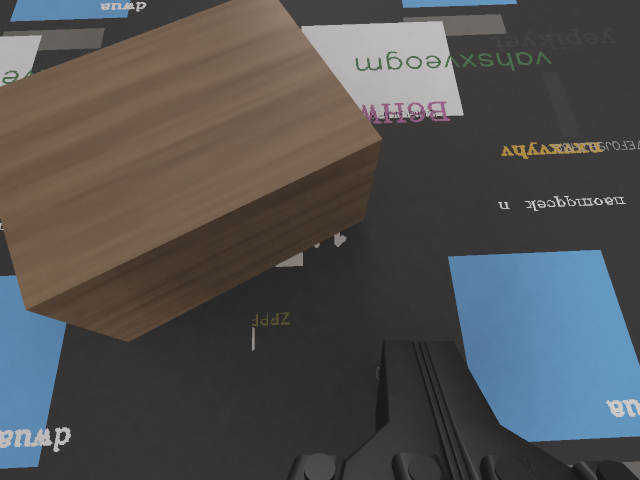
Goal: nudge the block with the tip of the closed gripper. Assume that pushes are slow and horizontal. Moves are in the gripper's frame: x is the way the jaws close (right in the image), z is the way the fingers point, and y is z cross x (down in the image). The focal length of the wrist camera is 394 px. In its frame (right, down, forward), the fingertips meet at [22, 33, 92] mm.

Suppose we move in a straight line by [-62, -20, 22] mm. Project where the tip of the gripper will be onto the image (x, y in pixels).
[167, 255]

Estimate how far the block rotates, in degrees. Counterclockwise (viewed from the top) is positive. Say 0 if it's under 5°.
-28
